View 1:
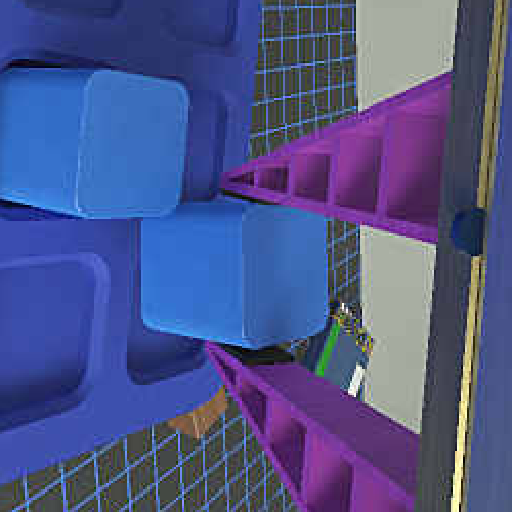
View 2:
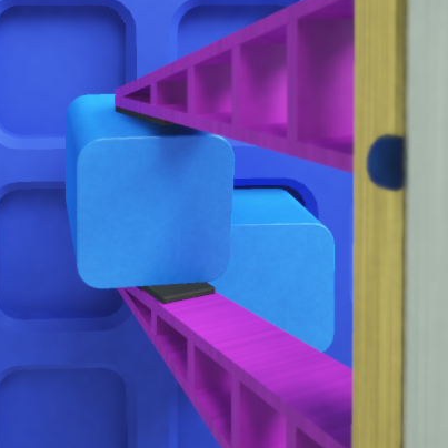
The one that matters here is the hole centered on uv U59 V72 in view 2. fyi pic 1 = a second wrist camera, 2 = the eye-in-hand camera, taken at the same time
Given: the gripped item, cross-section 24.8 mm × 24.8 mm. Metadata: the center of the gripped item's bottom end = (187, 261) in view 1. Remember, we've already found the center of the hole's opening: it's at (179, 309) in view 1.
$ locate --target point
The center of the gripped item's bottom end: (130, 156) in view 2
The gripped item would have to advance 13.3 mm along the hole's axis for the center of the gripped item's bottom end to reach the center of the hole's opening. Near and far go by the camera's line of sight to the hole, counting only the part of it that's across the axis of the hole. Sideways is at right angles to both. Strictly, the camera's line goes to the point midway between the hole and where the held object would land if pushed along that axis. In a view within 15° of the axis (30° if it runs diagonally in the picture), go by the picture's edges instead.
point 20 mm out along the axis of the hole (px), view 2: (55, 81)
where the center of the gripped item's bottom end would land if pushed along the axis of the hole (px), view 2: (126, 143)
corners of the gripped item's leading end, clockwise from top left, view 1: (141, 202), (227, 201), (229, 314), (140, 331)
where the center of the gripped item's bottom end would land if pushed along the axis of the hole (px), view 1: (143, 250)
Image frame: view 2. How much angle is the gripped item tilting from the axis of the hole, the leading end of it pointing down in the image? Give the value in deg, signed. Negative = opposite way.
-8
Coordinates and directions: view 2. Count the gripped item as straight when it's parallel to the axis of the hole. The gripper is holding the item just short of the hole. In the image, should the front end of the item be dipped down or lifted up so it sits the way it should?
down
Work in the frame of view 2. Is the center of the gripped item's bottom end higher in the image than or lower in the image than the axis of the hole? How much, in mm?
lower, 15 mm
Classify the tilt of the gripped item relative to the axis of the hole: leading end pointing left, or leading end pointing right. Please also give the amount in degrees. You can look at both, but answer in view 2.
left, 5°
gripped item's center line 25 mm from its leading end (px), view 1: (280, 270)
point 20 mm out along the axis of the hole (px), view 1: (246, 331)
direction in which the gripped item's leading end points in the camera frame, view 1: [-0.72, 0.08, 0.69]
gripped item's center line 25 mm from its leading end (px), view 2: (154, 208)
